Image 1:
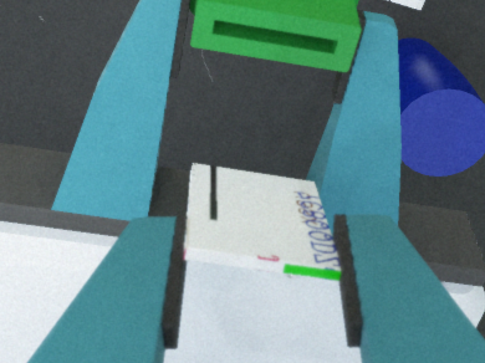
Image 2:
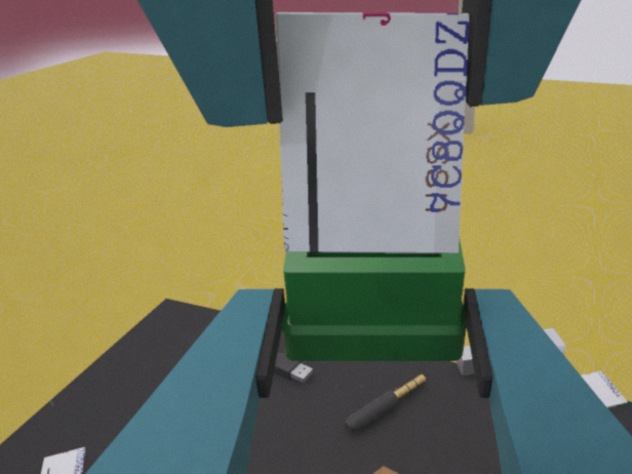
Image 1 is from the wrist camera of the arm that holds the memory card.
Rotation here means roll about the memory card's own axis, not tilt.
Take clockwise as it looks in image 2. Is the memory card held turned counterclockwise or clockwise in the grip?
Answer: clockwise
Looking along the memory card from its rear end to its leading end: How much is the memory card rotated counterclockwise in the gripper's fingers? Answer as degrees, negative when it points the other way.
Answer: -12
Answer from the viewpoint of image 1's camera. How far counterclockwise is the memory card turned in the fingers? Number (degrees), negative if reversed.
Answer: -12
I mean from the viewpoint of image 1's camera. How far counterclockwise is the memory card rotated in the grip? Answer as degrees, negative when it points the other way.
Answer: -12
